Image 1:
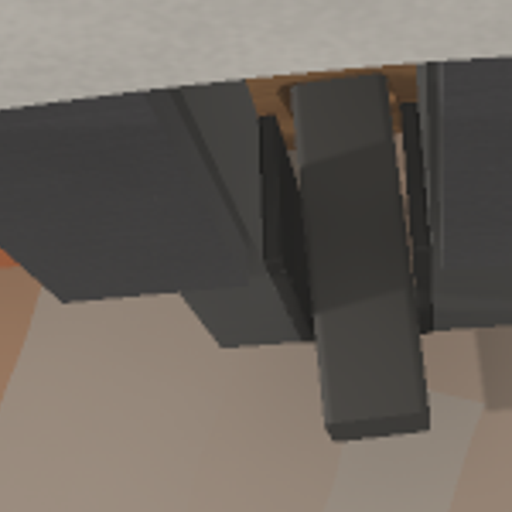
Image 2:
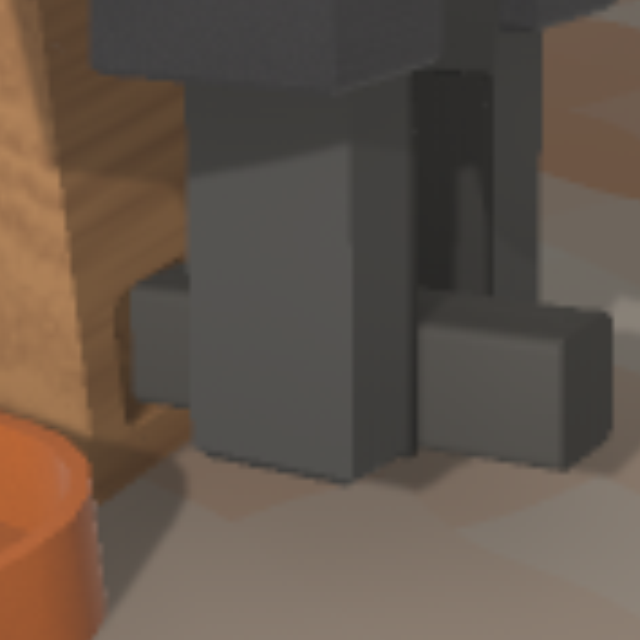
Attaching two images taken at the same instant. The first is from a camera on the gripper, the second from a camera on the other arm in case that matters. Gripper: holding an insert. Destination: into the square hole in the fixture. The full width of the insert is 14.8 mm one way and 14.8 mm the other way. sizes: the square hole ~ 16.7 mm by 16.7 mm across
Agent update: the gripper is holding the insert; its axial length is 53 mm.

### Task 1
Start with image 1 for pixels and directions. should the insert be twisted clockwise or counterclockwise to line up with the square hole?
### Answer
counterclockwise

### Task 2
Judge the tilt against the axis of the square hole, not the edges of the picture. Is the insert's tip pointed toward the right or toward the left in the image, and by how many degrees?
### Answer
Toward the left, 3°

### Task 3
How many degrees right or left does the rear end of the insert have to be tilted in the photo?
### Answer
3° left.

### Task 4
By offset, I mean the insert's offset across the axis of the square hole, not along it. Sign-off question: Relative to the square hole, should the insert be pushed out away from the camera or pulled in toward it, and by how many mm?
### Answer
Out away from the camera, 1.4 mm

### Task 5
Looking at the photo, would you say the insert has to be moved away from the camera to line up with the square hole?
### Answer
Yes
